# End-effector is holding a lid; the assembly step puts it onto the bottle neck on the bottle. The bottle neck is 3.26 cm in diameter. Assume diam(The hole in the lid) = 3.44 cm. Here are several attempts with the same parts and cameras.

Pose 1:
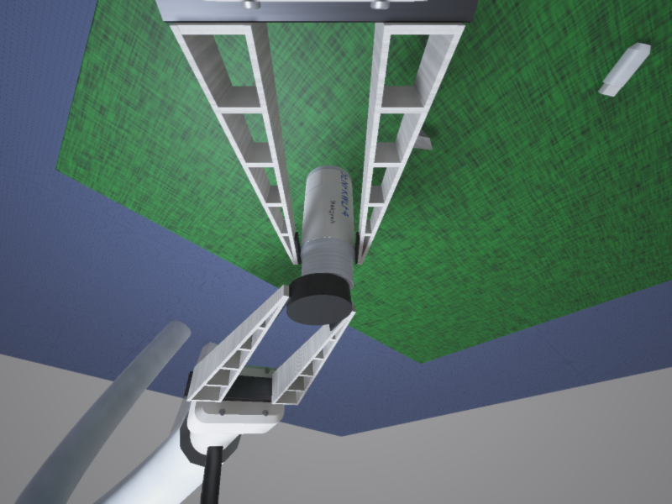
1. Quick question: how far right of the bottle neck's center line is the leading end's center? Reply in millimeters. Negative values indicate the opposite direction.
-5.0

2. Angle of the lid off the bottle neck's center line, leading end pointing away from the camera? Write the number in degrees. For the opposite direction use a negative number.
7

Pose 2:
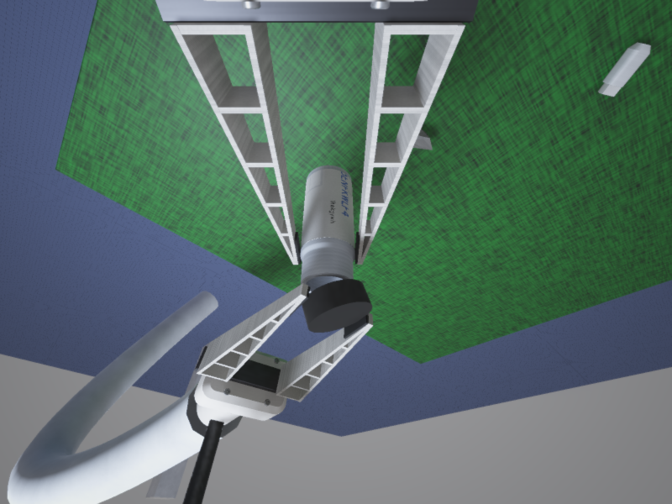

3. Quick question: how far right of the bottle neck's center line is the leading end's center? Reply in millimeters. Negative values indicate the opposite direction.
3.6

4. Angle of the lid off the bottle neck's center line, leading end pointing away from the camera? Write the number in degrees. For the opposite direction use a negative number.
1

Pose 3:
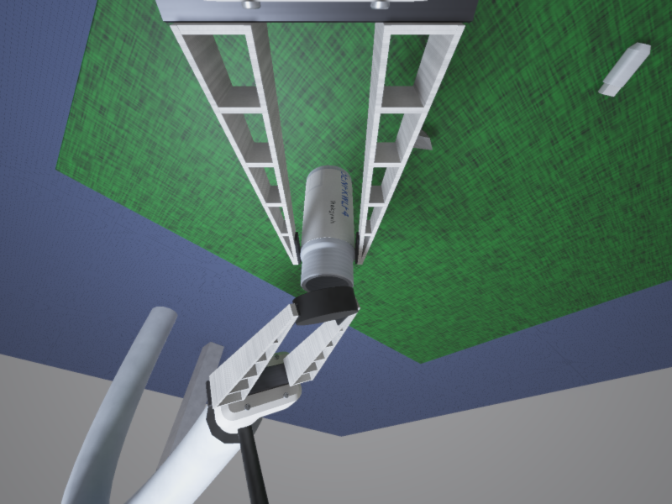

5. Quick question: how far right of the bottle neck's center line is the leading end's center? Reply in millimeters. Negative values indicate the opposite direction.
-2.4

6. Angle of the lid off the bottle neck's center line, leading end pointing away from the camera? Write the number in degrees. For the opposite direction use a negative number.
-12

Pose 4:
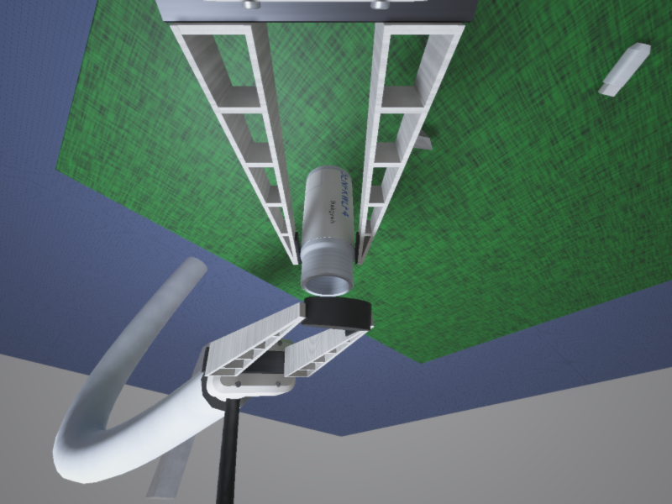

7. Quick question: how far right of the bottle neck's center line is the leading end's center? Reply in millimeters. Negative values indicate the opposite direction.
6.3

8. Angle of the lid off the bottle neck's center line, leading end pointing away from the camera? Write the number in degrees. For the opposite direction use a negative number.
-14

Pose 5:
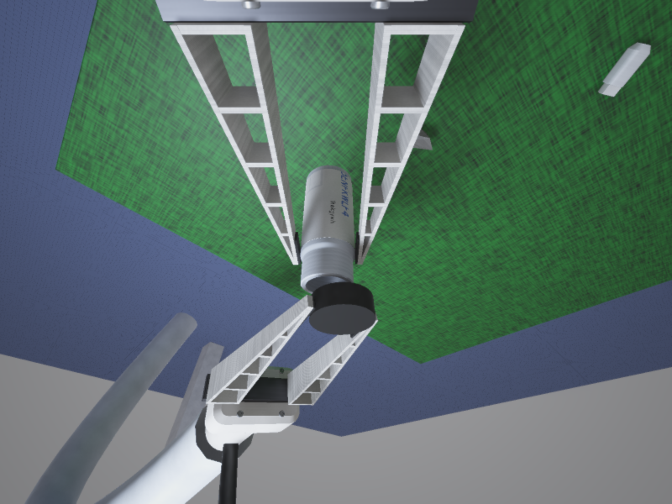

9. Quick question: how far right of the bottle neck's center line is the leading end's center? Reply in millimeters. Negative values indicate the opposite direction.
8.7

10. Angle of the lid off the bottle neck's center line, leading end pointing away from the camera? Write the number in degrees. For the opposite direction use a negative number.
8

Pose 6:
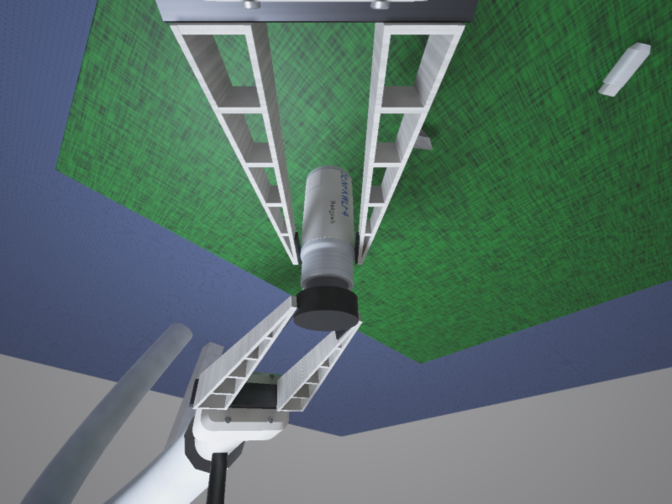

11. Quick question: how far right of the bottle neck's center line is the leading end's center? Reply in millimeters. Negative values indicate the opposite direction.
-0.2

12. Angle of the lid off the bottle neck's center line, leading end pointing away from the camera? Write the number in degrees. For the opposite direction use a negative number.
0

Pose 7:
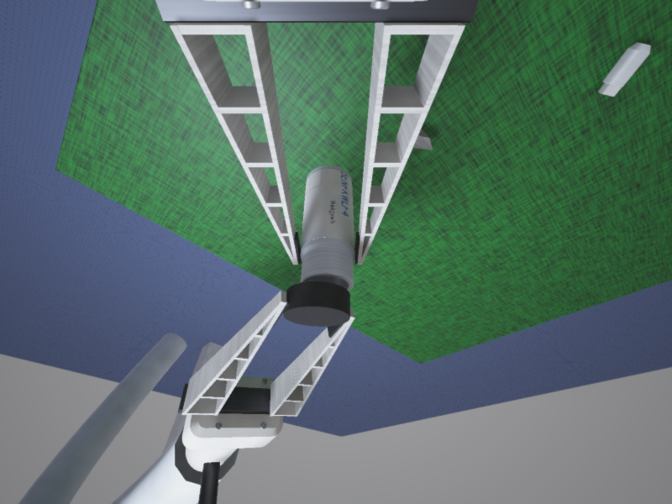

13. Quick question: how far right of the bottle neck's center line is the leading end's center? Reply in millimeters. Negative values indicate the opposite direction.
-5.2

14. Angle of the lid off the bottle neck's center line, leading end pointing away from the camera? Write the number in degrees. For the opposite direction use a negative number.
-2

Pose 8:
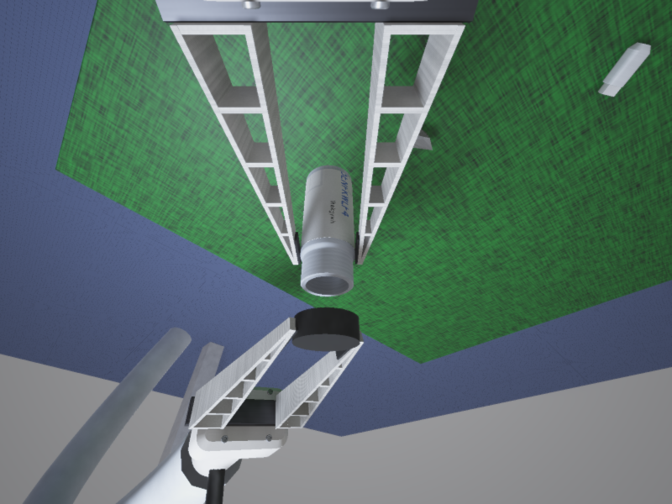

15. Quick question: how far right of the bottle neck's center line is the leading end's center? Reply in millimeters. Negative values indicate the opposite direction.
0.0

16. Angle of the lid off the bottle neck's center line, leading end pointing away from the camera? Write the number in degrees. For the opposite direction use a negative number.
0
